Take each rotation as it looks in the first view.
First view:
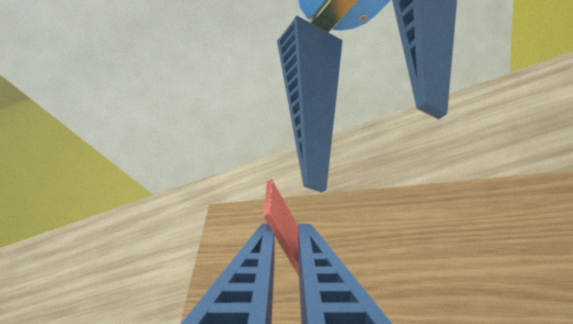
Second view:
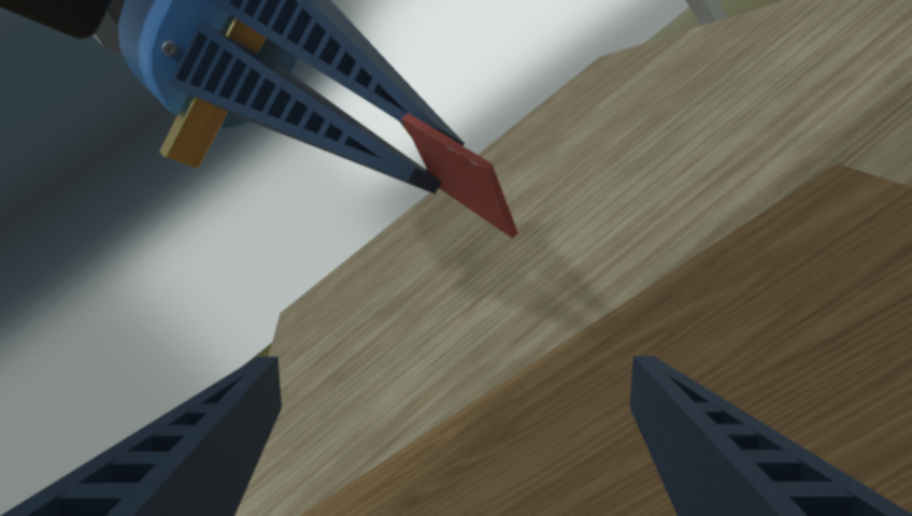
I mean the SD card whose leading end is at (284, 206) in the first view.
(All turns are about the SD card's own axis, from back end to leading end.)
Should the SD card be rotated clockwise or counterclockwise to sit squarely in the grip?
clockwise
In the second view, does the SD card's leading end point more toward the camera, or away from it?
toward
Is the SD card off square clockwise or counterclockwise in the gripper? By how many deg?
counterclockwise, 27°
